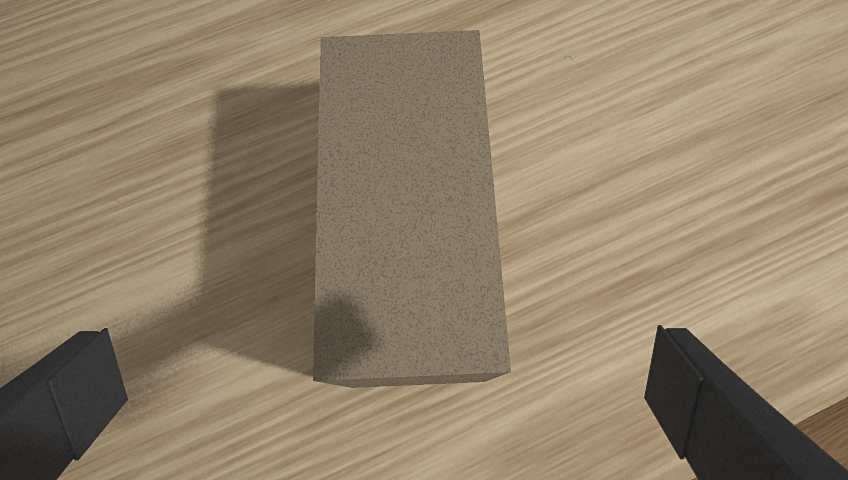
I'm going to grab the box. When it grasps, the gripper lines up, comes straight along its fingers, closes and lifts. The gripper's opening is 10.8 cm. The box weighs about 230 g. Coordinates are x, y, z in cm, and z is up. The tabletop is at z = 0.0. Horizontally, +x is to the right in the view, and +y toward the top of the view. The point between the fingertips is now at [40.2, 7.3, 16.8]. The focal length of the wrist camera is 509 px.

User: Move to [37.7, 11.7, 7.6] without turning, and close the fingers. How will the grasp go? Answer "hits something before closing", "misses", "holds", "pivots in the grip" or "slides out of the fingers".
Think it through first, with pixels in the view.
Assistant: Open fingertips: [211, 269] and [479, 267]
Their height above the table: 7.6 cm
Way in: a finger hits the box at [487, 318].
Answer: hits something before closing

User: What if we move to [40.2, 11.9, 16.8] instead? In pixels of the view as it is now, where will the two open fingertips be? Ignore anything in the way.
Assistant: [154, 161] and [623, 156]

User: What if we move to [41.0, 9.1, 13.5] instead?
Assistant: [229, 305] and [621, 303]
